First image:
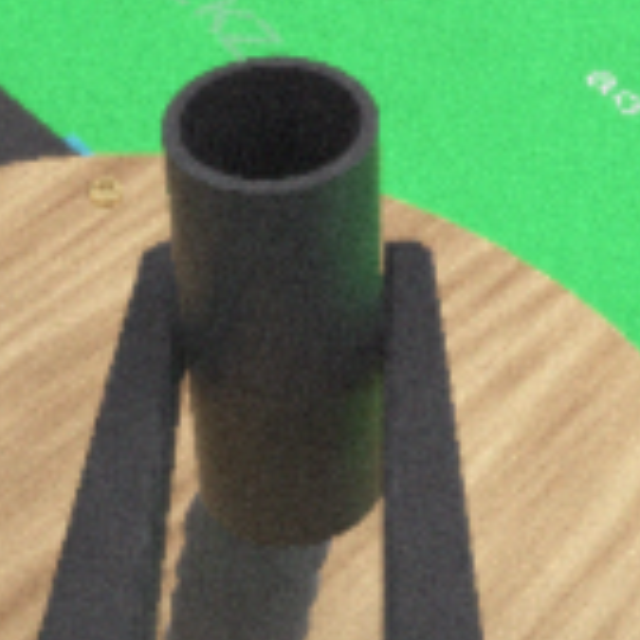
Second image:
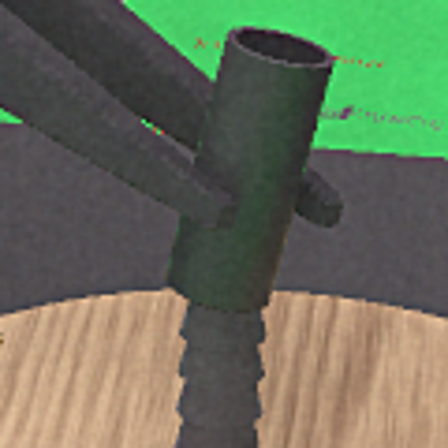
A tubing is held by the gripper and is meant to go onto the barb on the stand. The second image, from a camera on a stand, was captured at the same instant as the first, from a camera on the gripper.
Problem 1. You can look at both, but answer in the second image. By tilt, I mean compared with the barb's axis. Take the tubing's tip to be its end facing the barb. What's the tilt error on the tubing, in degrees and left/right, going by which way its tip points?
11.2° left
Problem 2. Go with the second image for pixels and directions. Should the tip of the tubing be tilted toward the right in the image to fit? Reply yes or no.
yes
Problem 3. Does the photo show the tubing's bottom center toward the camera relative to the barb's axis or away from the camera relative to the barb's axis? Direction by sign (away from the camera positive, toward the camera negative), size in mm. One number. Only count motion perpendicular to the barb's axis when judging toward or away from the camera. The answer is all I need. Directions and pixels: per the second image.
-1.8
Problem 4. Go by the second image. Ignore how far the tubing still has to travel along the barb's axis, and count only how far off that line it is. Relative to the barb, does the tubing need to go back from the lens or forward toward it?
Back from the lens, 1.8 mm.
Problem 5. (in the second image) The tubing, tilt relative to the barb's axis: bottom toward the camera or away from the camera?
toward
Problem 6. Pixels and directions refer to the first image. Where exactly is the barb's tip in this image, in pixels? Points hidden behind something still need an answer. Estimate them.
x=266, y=491
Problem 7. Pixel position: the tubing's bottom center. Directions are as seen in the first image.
x=292, y=475
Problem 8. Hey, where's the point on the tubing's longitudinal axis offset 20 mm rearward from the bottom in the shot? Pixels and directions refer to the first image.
x=282, y=309
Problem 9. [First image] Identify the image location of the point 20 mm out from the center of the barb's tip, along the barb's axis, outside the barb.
x=296, y=345
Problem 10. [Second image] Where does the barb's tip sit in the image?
x=224, y=296
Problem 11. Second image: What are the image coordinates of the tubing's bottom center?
x=216, y=290
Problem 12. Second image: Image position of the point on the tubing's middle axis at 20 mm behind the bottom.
x=248, y=169
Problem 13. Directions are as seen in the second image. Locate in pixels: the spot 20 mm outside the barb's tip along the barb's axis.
x=230, y=174
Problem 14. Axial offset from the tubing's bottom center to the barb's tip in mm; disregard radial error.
1.7 mm
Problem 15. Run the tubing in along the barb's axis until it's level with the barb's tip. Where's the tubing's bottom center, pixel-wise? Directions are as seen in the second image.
x=216, y=300
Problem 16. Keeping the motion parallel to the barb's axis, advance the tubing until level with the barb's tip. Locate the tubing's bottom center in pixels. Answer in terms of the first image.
x=289, y=486
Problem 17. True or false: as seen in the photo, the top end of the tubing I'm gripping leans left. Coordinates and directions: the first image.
True
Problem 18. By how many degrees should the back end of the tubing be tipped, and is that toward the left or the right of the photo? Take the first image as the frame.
10.8°, toward the right.
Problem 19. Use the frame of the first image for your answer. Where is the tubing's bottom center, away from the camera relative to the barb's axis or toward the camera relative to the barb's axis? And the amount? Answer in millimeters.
1.0 mm away
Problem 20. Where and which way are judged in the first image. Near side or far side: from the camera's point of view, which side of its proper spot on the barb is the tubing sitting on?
Far side
